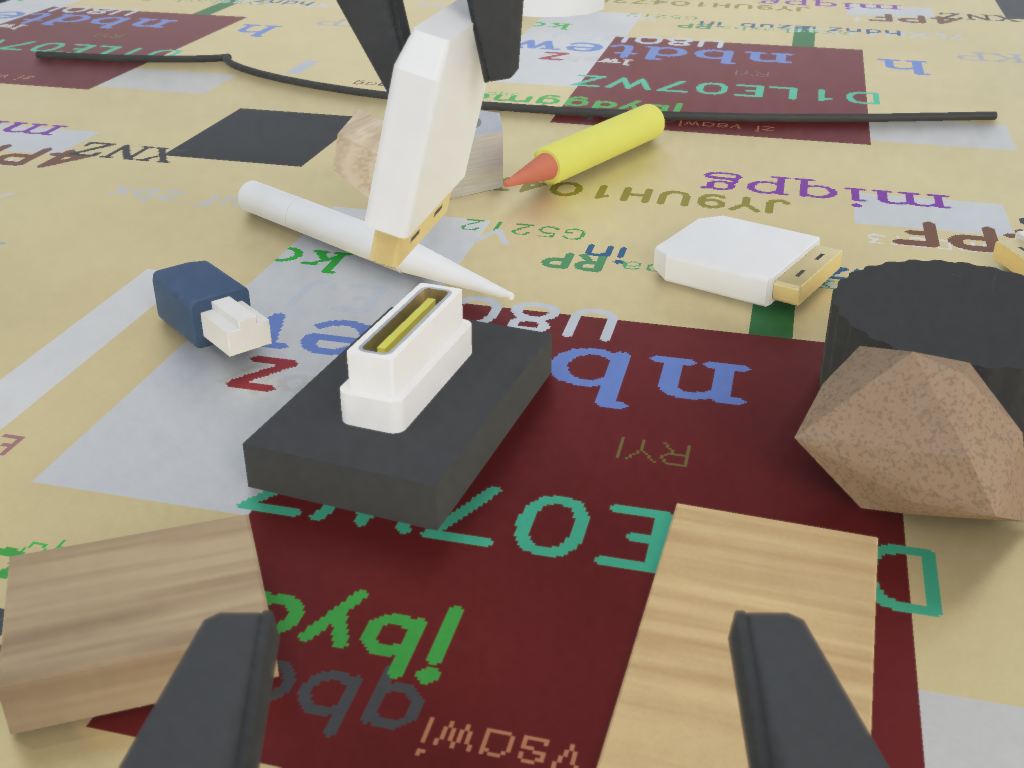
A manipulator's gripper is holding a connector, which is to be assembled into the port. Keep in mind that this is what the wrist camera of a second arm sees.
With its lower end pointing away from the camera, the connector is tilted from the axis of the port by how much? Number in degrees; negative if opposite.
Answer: 6
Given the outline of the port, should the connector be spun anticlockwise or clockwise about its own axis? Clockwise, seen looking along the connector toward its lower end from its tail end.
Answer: Clockwise
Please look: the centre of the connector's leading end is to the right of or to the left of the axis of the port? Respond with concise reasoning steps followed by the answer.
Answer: Lower end at (410, 234), port at (407, 318)
Gap along the axis ≈ 21.1 mm
Pushed straight in, it lands at (414, 326)
Its miss has a component of 6.5 px to the right
Scale that way ≈ 4.66 px/mm
Offset = 6.5 / 4.66 = 1.4 mm
Final answer: Right
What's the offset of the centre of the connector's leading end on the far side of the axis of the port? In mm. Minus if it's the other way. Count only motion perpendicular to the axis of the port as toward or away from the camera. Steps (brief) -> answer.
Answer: Lower end at (410, 234), port at (407, 318)
Gap along the axis ≈ 21.1 mm
Pushed straight in, it lands at (414, 326)
Its miss has a component of 7.9 px nearer to the camera
Scale that way ≈ 2.05 px/mm
Offset = 7.9 / 2.05 = 3.9 mm
Final answer: -3.9
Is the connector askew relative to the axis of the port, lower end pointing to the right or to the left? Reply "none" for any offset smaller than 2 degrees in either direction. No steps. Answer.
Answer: Left
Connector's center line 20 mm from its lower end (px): (429, 143)
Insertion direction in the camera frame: [0.00, 0.87, 0.49]
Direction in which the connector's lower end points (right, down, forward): [-0.23, 0.81, 0.53]
